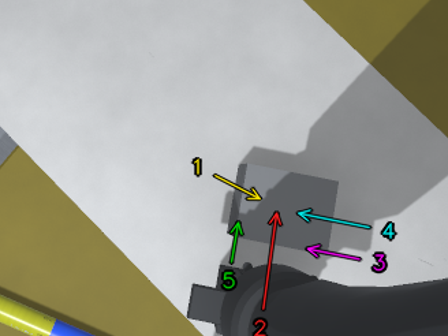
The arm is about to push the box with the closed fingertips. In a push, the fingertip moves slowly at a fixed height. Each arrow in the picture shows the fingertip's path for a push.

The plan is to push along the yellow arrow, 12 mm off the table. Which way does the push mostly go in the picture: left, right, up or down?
right

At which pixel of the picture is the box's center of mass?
(281, 208)

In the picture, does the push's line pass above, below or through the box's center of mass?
Through it

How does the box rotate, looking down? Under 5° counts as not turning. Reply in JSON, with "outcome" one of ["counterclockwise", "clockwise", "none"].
{"outcome": "none"}
